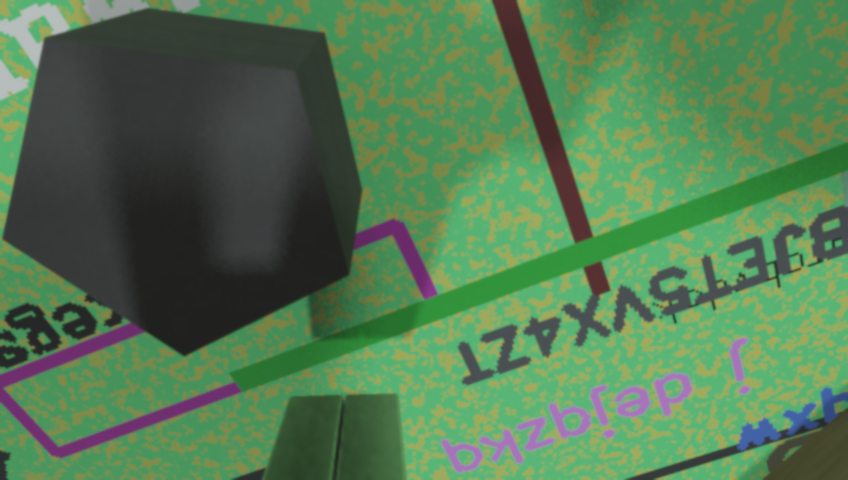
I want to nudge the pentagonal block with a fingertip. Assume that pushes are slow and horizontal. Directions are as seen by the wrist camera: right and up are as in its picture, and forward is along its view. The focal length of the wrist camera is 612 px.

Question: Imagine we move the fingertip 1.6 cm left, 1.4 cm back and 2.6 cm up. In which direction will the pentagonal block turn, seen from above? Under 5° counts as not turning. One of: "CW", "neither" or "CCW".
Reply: CW

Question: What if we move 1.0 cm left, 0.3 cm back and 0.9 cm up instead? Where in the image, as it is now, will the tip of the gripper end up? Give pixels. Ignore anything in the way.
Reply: [276, 368]
